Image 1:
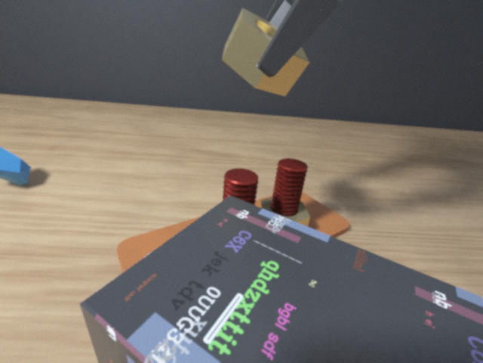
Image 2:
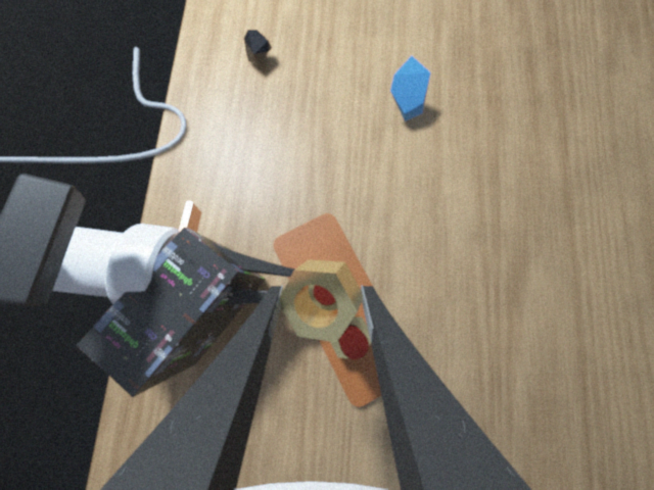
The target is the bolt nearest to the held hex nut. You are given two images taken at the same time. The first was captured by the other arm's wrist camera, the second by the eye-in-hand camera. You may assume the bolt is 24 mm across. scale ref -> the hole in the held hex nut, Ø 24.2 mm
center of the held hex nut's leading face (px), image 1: [254, 70]
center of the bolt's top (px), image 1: [241, 175]
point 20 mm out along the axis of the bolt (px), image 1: [244, 146]
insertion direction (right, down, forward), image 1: [-0.08, 0.88, 0.46]
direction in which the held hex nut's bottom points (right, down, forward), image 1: [-0.49, 0.62, 0.61]
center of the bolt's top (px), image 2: [327, 291]
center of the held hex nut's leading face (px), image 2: [327, 291]
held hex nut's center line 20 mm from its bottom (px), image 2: [315, 306]
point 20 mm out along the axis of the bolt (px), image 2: [327, 290]
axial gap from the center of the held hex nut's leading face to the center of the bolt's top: 64.6 mm
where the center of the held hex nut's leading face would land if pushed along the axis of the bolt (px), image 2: [326, 293]
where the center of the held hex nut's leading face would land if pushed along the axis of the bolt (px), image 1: [243, 175]
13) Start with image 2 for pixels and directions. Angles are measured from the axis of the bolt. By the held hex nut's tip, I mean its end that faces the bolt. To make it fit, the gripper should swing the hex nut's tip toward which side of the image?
Left
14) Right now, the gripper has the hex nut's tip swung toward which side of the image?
Right
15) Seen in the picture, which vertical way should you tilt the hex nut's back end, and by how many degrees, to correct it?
Up, 23°
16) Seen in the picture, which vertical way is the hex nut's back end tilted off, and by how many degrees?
Down, 23°
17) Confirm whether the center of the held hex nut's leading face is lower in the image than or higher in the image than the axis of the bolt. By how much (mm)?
lower, 1.4 mm
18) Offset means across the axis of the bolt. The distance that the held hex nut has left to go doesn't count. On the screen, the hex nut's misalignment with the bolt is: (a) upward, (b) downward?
(b) downward
